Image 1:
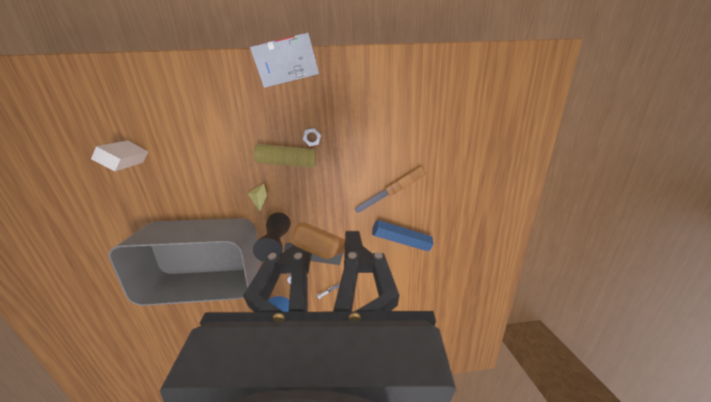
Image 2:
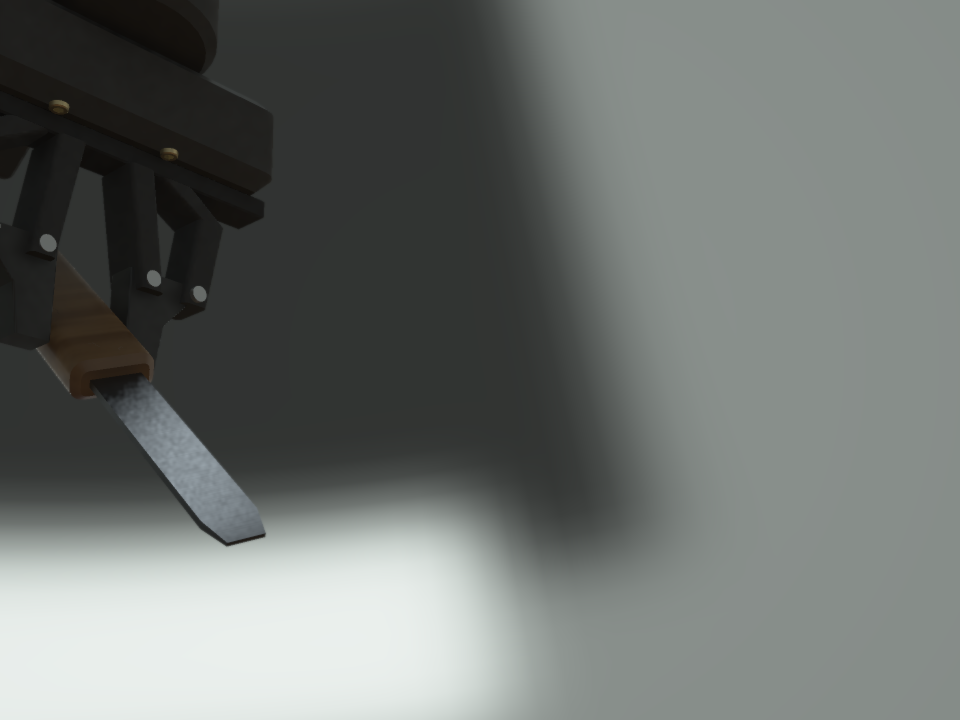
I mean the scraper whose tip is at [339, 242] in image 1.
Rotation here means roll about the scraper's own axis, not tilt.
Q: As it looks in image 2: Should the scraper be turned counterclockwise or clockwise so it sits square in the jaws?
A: clockwise

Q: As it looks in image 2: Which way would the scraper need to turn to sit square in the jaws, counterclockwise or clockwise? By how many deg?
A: 23.9 deg clockwise

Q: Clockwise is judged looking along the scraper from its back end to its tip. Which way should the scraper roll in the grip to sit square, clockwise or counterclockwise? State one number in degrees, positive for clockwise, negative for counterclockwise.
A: -23.9
